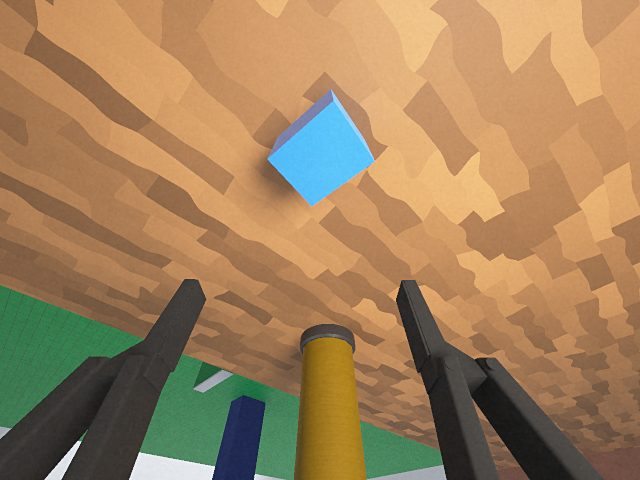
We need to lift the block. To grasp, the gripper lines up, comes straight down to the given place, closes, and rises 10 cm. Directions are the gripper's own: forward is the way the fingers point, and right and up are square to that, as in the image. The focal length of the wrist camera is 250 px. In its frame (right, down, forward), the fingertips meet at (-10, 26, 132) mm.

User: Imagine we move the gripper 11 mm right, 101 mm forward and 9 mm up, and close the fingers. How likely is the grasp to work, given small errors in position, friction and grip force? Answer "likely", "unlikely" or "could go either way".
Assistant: unlikely

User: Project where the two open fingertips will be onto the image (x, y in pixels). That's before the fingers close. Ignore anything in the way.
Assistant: (258, 188) and (383, 188)
